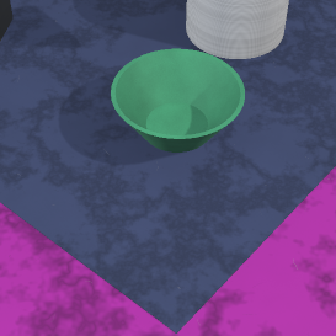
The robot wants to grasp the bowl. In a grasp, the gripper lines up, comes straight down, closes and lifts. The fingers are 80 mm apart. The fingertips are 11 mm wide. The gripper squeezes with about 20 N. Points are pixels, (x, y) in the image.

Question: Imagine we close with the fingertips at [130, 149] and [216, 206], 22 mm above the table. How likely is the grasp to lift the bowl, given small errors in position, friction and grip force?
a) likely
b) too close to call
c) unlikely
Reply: c
